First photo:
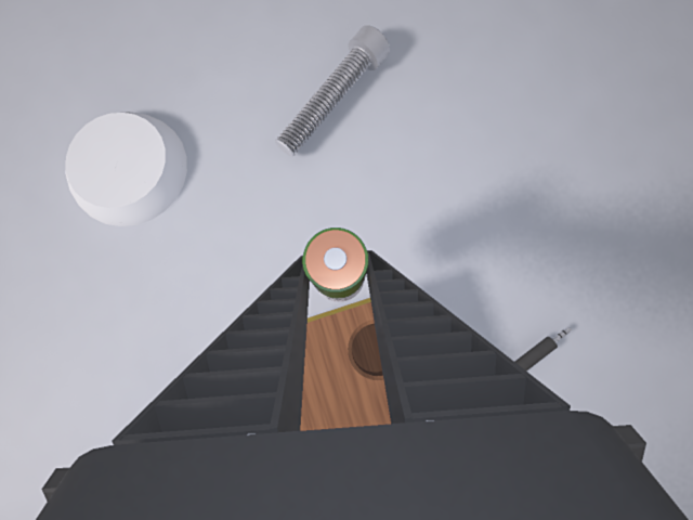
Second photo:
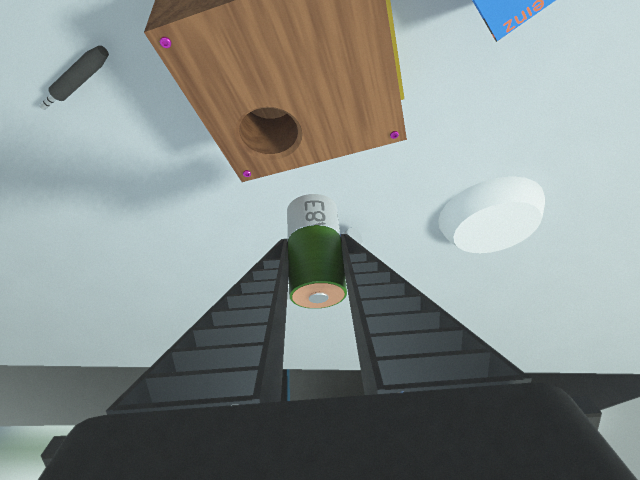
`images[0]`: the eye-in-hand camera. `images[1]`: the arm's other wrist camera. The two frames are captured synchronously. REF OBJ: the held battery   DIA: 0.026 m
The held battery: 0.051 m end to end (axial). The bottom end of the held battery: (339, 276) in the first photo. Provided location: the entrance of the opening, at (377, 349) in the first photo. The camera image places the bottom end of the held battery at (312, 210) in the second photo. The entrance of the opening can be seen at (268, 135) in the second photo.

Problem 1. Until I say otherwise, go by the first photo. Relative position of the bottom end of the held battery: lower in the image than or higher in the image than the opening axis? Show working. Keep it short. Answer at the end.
Tip at (339, 276), opening at (377, 349)
Gap along the axis ≈ 15.7 mm
Pushed straight in, it lands at (339, 280)
Its miss has a component of 69.6 px up in the image
Scale that way ≈ 1.9 px/mm
Offset = 69.6 / 1.9 = 36.6 mm
Final answer: higher
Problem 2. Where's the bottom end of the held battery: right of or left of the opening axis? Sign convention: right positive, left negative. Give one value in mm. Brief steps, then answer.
Tip at (339, 276), opening at (377, 349)
Gap along the axis ≈ 15.7 mm
Pushed straight in, it lands at (339, 280)
Its miss has a component of 37.4 px left
Scale that way ≈ 1.89 px/mm
Offset = 37.4 / 1.89 = 19.8 mm
Final answer: -19.8
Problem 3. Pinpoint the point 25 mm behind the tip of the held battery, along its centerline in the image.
(337, 268)
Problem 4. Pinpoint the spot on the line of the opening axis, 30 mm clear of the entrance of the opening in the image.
(381, 351)
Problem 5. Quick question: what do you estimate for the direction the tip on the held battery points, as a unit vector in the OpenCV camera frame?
[0.02, 0.18, 0.98]
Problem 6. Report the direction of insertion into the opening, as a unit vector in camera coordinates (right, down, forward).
[0.02, 0.17, 0.98]
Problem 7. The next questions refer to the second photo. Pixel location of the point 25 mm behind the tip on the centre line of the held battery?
(314, 250)
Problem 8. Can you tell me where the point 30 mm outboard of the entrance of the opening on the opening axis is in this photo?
(268, 182)
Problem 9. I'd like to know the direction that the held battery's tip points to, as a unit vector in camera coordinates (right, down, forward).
[-0.07, -0.81, 0.58]
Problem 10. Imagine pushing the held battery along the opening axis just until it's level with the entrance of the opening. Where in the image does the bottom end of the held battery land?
(310, 187)
